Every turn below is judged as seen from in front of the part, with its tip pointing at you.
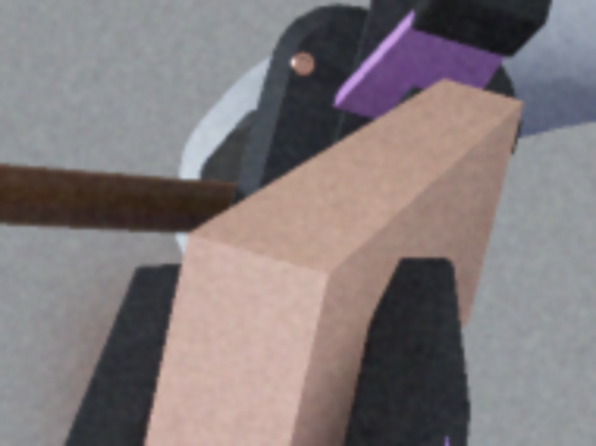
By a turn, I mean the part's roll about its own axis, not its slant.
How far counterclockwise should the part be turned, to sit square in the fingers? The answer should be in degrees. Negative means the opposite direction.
-17
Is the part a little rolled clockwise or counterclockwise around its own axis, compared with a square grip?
counterclockwise
